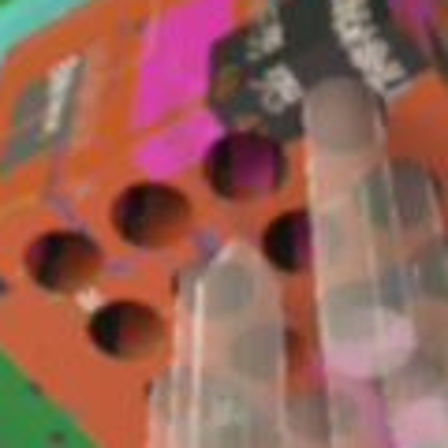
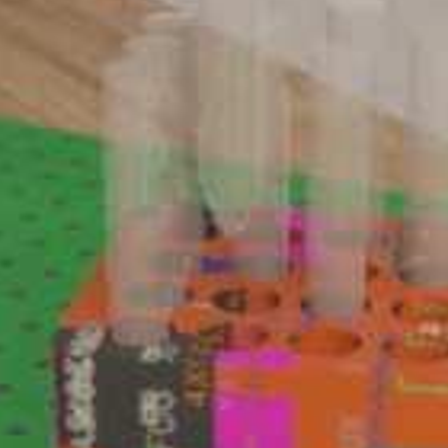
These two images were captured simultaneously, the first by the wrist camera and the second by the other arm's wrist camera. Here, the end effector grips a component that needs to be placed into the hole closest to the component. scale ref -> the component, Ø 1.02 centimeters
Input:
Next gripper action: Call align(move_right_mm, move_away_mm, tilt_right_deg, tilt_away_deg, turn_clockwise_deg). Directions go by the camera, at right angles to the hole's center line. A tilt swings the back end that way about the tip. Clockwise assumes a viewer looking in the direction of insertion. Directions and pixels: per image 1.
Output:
align(0.8, 0.4, 0, 0, 0)
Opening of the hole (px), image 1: (244, 167)
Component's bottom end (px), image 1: (238, 245)
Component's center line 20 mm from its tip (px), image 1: (238, 350)
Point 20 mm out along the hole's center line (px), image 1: (245, 255)
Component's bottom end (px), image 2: (232, 234)
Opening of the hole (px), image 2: (231, 336)
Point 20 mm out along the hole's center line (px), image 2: (230, 224)
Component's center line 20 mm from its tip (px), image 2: (230, 119)
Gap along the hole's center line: 1.85 cm
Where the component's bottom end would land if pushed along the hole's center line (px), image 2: (233, 338)
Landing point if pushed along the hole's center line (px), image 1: (238, 164)
